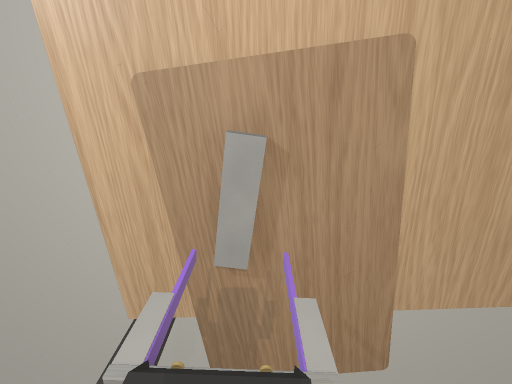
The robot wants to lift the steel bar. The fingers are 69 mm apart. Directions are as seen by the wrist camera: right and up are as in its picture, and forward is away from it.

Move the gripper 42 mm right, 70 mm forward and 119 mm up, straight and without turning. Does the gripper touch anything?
Yes.

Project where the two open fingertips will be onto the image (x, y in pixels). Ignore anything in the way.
(250, 128) and (314, 130)

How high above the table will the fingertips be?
-6 mm
